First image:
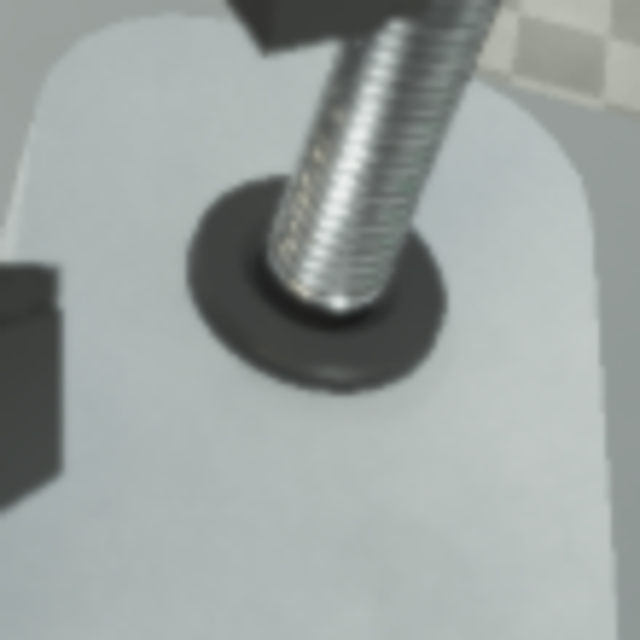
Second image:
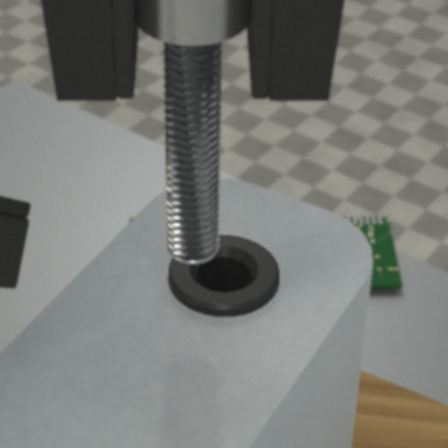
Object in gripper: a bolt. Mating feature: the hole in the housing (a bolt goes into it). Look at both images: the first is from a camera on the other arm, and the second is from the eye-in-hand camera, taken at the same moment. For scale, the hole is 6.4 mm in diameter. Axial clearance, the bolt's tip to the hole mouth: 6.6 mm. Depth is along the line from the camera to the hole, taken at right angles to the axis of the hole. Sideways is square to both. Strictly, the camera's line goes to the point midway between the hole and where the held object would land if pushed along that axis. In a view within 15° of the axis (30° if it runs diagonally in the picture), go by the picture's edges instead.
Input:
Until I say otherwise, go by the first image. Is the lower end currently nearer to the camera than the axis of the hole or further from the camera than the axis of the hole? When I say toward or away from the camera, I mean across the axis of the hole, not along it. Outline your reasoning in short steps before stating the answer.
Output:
The first image: lower end at [327, 260], hole at [321, 268]
The second image: lower end at [192, 248], hole at [223, 268]
Let g be the gap along the axis, d the offset away from the first image's camera, and s the offset to the right in the first image
s ≈ 0.2 mm
In the first image it looks 0.5 mm out along the axis: 0.68 g + 0.73 d = 0.5
In the second image it looks -3.5 mm across the axis (right is positive): 0.67 d + 0.74 s = -3.5
Solving: g = 6.6 mm, d = -5.4 mm
=> nearer
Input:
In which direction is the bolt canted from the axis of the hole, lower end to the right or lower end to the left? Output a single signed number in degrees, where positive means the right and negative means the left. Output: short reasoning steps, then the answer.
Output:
Lower end at [327, 260]
10 mm back along its center line: [381, 118]
If it were straight, that would be at [381, 118]
The difference has a component of 0.0 px to the left
At about 22.74 px/mm, that's 0.0 / 22.74 = 0.0 mm
Its rear end leans asin(0.0 / 10) = 0° that way
=> 0
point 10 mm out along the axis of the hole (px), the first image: [371, 135]
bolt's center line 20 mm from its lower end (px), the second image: [192, 98]
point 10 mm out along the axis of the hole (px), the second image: [225, 201]
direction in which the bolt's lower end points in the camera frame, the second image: [0.00, 0.81, 0.58]
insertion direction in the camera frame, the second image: [0.00, 0.81, 0.58]
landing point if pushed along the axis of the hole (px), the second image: [192, 291]
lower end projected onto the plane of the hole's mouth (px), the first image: [295, 346]
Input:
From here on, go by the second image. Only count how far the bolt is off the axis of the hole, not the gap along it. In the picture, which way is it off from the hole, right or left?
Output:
left
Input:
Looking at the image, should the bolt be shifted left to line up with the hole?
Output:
No
